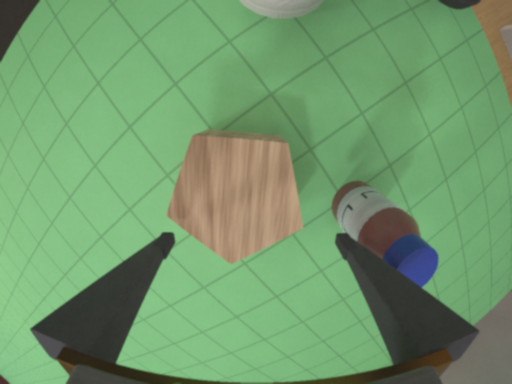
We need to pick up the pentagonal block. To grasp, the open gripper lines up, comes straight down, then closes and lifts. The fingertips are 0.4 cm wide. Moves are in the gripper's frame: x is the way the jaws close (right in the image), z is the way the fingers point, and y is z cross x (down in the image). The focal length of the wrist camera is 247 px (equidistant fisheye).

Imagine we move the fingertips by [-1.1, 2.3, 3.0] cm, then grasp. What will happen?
It slips out as the fingers close.

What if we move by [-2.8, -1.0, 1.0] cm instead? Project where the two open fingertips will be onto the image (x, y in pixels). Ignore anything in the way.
[136, 212] and [285, 215]

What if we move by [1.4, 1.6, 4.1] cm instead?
[213, 229] and [334, 229]

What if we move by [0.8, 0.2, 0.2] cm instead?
[189, 238] and [345, 238]

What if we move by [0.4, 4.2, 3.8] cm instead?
[201, 262] and [318, 262]

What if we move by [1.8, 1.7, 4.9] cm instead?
[219, 226] and [335, 226]

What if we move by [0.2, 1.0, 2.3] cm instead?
[190, 234] and [326, 235]

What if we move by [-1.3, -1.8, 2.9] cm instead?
[166, 190] and [305, 191]
